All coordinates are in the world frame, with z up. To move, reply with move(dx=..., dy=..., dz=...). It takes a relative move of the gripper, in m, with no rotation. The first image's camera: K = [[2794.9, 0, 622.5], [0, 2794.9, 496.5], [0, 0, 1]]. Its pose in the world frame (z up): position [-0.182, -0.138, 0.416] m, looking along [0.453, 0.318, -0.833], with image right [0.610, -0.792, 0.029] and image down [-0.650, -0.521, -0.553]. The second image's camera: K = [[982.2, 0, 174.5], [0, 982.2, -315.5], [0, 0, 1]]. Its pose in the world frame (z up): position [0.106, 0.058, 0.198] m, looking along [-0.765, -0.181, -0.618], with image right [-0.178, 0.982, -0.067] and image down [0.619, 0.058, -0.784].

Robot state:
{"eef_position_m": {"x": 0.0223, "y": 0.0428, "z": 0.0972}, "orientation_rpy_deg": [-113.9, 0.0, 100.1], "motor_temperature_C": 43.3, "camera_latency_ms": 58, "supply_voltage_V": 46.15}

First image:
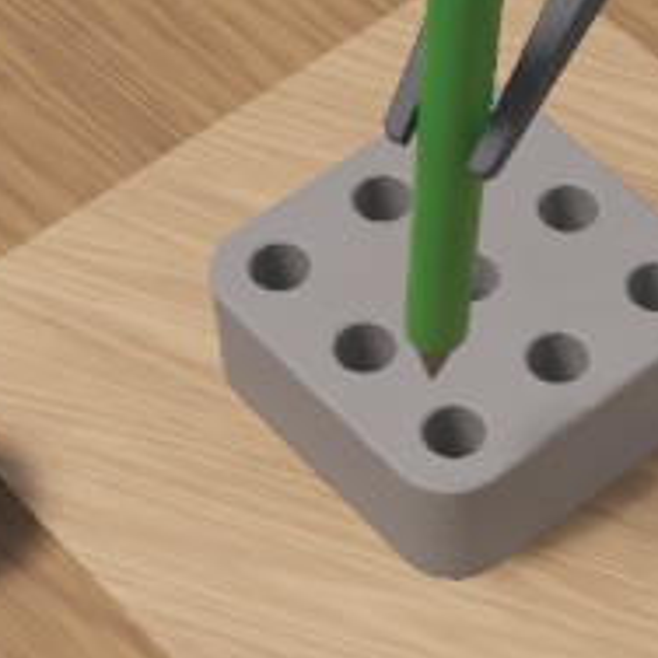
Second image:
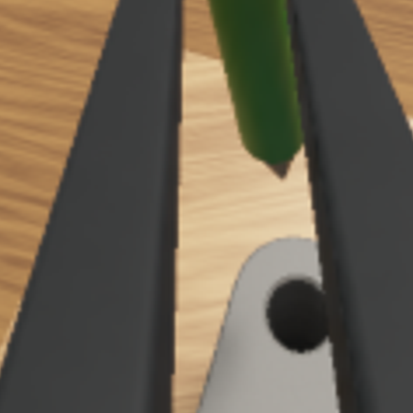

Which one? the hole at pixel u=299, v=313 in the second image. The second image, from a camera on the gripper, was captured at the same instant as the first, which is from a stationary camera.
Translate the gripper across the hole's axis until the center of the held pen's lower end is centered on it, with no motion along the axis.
move(dx=0.0097, dy=0.0039, dz=0.0000)
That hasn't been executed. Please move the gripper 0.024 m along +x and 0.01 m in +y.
move(dx=0.0240, dy=0.0100, dz=0.0000)
